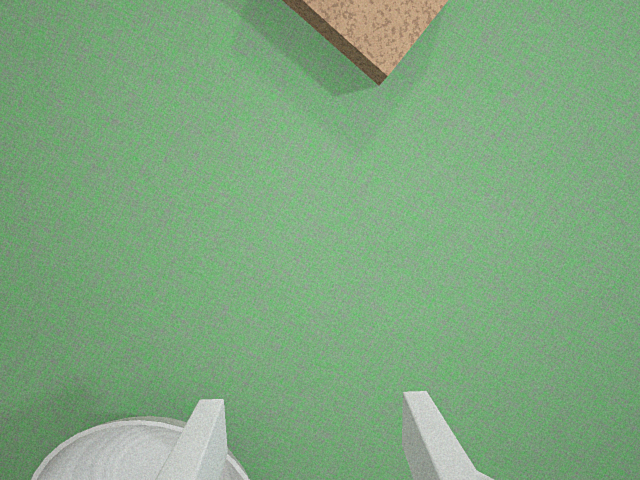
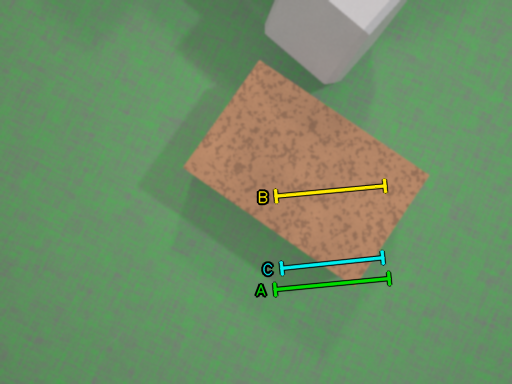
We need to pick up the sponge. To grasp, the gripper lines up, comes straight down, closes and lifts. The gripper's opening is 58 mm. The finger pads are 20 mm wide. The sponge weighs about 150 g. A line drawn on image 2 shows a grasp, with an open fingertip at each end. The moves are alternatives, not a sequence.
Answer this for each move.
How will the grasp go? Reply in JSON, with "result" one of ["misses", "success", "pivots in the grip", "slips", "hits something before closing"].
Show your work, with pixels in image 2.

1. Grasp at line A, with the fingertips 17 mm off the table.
Open fingertips: (275, 289) and (389, 278)
Way in: clear.
The fingers overlap it by 11 mm from their tips.
They meet a corner or a slope.
That's too steep for friction to hold.
Answer: {"result": "slips"}

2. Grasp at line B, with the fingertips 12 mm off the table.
Open fingertips: (276, 196) and (385, 185)
Way in: a finger hits the sponge at (278, 215).
Answer: {"result": "hits something before closing"}
